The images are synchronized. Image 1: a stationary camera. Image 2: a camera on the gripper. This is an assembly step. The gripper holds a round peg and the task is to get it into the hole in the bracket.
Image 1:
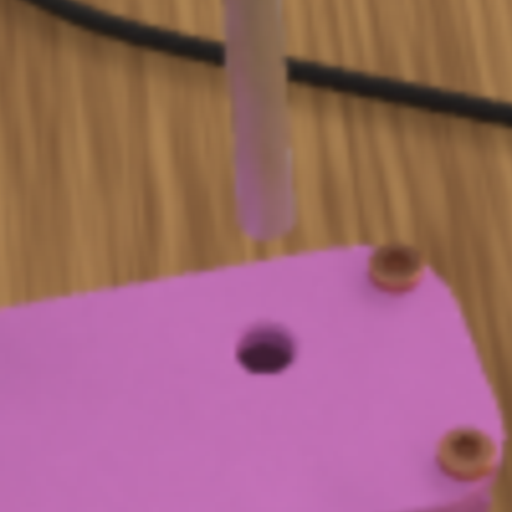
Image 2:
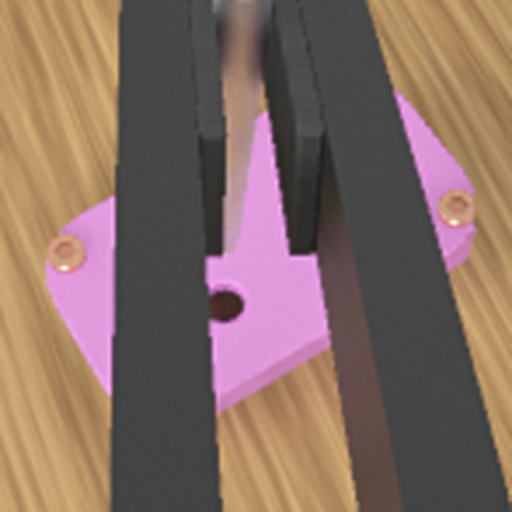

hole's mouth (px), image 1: (264, 348)
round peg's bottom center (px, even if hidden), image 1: (266, 223)
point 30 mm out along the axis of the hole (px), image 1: (272, 163)
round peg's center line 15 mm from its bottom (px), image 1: (259, 118)
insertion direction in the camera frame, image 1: [0.00, 0.63, 0.77]
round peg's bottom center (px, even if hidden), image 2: (218, 238)
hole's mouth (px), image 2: (224, 301)
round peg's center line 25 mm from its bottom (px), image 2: (226, 159)
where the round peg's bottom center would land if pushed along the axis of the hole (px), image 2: (224, 296)
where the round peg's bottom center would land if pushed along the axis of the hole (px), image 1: (262, 353)
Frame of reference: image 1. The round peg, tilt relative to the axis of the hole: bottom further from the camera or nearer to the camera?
nearer
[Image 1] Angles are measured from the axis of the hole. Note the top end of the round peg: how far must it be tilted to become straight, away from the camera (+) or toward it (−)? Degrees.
-3°
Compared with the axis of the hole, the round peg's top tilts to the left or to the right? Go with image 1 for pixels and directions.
left
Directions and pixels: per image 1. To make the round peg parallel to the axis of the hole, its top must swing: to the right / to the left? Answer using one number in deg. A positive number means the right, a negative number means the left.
4
